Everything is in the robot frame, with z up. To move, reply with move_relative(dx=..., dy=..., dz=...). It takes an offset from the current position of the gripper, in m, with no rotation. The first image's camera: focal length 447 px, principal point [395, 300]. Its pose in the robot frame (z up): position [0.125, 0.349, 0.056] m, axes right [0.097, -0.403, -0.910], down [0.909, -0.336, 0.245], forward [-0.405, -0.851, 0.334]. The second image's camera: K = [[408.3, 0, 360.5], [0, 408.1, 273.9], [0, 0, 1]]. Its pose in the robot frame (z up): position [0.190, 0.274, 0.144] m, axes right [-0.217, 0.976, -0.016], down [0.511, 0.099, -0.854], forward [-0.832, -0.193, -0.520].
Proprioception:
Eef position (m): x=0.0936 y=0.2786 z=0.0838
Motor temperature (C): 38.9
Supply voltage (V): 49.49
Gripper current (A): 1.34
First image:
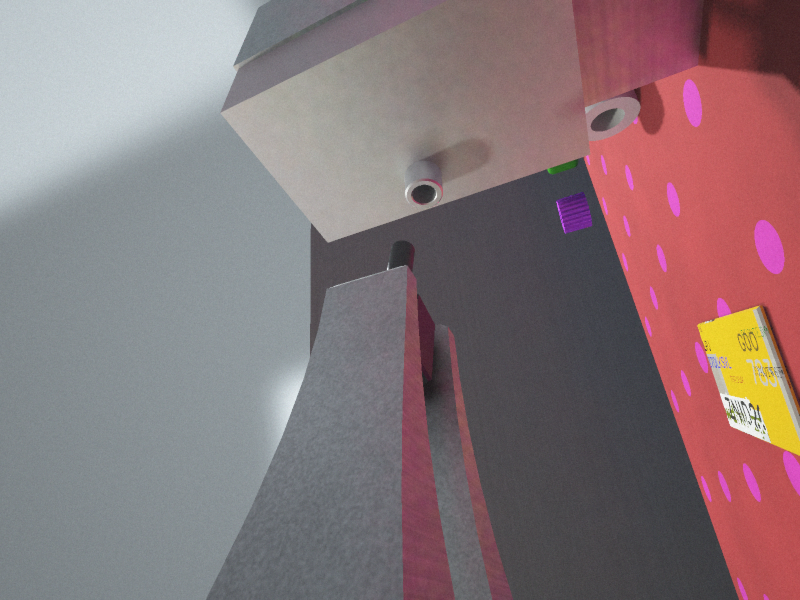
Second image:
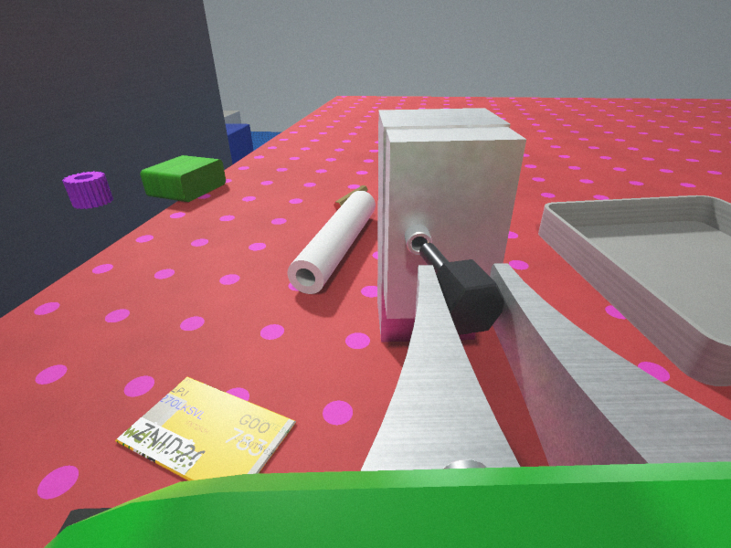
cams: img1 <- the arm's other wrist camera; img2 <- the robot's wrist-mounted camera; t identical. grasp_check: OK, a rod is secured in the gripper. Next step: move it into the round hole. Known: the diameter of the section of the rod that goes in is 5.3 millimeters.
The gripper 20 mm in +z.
move_relative(dx=0.0000, dy=0.0000, dz=0.0200)
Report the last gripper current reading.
1.34 A
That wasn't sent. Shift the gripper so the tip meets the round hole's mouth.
move_relative(dx=-0.0145, dy=-0.0033, dz=-0.0056)
